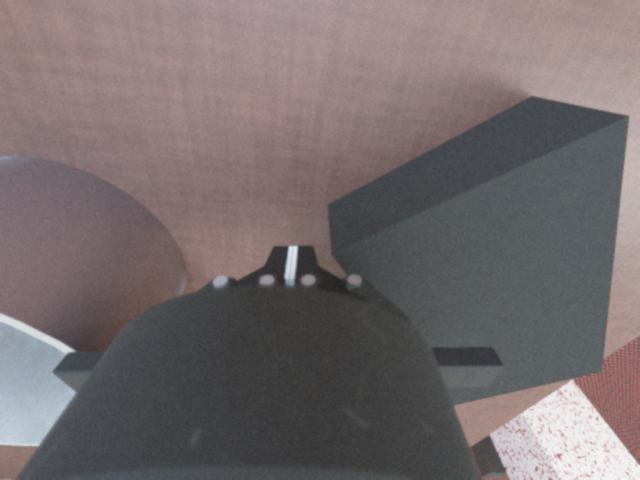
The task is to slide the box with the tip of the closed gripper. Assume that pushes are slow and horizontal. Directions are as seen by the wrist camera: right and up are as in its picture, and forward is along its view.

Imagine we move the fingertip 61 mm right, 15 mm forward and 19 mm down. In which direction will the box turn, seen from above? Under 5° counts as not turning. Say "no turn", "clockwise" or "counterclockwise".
clockwise
